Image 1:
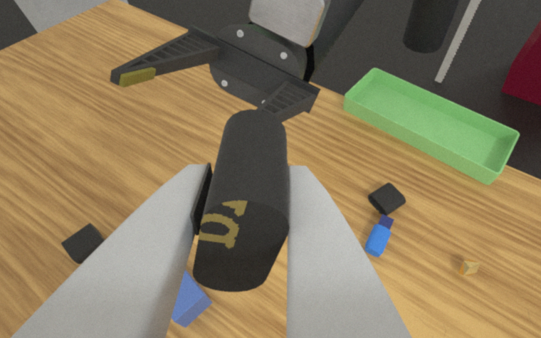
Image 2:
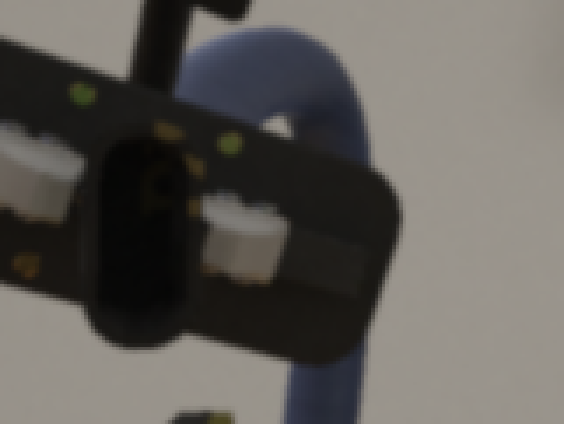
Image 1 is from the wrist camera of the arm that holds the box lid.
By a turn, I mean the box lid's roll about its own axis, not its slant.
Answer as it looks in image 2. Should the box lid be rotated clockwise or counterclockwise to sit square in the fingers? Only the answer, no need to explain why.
clockwise

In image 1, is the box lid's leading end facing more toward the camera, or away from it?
away
